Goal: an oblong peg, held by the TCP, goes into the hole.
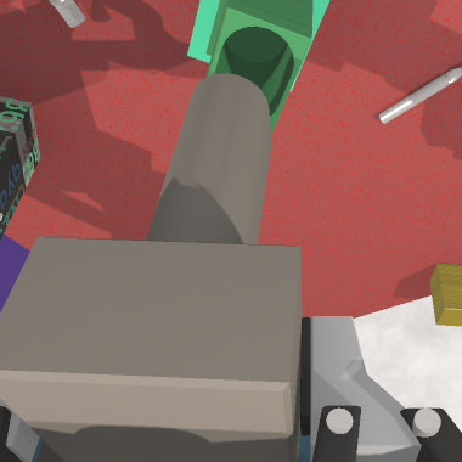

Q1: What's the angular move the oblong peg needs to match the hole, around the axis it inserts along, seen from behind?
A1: 22 degrees clockwise

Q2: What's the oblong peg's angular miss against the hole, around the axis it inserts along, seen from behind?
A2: 22 degrees counterclockwise

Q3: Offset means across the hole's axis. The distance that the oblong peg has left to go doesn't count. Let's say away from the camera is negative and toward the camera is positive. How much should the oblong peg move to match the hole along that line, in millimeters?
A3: +3.3 mm

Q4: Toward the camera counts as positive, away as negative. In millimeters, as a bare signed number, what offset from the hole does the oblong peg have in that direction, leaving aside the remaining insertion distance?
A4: -3.3

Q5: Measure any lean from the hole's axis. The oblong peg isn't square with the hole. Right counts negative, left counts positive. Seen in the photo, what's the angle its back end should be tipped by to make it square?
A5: -2°

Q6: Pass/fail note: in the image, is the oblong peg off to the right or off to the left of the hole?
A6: Off to the left

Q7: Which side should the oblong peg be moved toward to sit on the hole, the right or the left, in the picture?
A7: right

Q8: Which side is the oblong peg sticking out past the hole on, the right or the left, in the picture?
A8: left
